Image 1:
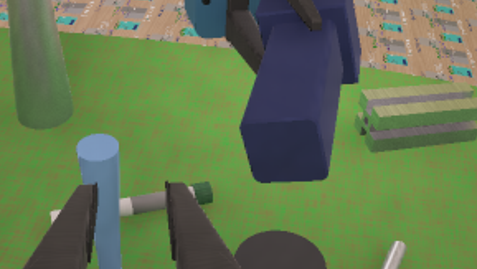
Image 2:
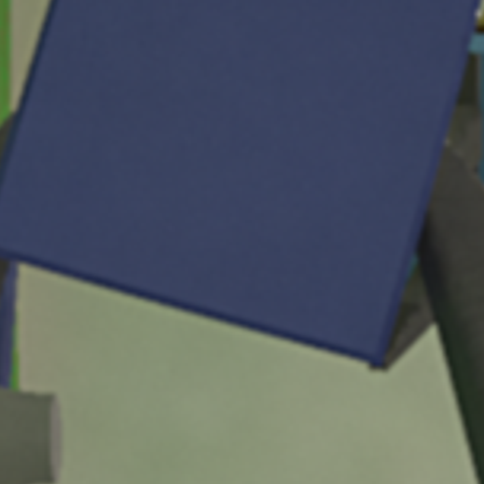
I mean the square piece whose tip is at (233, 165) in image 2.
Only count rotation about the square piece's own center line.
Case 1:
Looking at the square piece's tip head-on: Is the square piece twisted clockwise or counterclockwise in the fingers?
counterclockwise
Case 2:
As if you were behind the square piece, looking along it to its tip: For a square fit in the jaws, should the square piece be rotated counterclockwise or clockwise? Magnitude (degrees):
17° counterclockwise
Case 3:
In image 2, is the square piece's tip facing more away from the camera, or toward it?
away
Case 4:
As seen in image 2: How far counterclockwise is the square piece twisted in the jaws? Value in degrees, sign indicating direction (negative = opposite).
-17
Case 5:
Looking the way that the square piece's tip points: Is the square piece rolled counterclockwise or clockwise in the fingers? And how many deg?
17° clockwise
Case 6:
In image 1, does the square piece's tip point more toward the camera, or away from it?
toward
